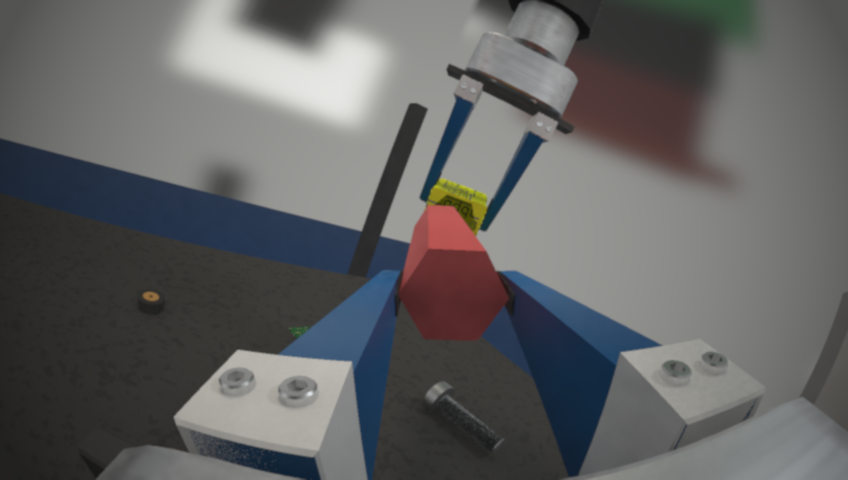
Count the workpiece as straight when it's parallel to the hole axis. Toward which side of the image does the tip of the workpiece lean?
Left

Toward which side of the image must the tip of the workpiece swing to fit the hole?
Right

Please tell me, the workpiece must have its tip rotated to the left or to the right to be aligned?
To the right.

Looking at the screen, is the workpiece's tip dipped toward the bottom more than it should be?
Yes

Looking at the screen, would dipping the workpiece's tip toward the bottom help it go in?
No

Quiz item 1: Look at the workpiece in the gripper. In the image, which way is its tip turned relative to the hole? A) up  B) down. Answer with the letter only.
B

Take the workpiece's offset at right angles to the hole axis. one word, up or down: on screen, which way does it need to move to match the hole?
up

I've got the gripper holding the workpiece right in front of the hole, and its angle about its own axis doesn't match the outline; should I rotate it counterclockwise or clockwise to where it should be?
Rotate it 17° clockwise.

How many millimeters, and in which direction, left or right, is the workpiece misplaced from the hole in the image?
8 mm, left

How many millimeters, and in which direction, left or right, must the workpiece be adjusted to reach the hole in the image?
8 mm, right

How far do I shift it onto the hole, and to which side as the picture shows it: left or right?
8 mm to the right
